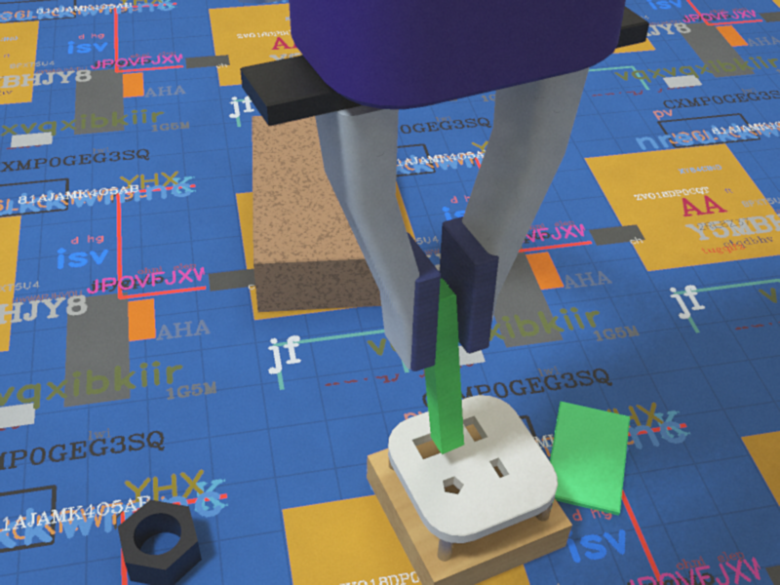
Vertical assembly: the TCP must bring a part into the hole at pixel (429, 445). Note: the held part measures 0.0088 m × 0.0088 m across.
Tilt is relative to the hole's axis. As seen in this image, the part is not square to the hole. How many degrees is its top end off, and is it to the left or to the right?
7.2 degrees, to the left
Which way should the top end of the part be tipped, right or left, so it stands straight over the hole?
It should be tipped right.
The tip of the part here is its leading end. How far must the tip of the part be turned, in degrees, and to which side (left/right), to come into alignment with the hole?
7.2 degrees, left
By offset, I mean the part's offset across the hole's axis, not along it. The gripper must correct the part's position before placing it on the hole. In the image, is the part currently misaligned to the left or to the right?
To the right
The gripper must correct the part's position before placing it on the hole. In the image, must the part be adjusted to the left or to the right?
To the left
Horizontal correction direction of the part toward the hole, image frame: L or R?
L
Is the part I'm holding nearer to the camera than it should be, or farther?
It's nearer than it should be.
